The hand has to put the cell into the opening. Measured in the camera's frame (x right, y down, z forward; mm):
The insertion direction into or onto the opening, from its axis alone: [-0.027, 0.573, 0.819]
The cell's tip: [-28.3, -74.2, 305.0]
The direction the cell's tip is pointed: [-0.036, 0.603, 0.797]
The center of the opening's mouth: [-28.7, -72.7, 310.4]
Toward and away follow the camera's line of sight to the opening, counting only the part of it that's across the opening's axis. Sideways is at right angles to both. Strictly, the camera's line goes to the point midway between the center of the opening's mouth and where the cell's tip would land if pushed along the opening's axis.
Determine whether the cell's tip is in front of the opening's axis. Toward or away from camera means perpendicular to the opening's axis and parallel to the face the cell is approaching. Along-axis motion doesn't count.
yes
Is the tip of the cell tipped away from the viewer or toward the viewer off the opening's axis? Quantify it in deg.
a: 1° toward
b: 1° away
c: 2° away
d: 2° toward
d
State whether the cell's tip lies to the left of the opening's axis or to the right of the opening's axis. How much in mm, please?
0 mm
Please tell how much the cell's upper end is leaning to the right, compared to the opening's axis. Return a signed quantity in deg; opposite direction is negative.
+1
